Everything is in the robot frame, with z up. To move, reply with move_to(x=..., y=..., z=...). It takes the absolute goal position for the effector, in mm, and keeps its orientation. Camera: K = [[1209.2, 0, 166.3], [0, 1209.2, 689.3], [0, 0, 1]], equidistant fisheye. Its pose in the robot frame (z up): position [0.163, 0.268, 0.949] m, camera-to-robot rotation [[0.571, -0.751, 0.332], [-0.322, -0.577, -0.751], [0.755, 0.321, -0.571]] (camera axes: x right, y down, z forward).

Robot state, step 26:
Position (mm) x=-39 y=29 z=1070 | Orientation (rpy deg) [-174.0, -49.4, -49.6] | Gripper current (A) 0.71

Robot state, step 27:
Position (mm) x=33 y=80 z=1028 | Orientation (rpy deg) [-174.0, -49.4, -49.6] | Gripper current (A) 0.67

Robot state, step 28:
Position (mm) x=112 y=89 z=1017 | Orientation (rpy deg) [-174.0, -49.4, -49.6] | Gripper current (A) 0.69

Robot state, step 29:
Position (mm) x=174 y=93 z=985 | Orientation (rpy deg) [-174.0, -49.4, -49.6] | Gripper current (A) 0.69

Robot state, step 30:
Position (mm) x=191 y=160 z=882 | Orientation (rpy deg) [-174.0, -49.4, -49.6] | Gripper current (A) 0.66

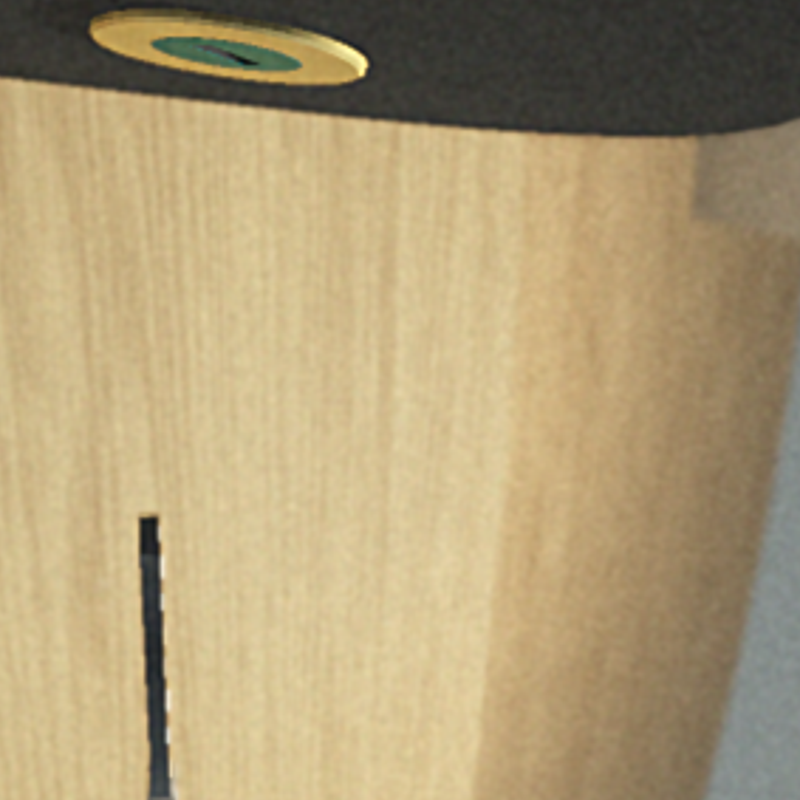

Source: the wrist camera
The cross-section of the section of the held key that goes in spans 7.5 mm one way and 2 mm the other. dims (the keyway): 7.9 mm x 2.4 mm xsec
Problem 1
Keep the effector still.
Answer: move_to(x=191, y=160, z=882)
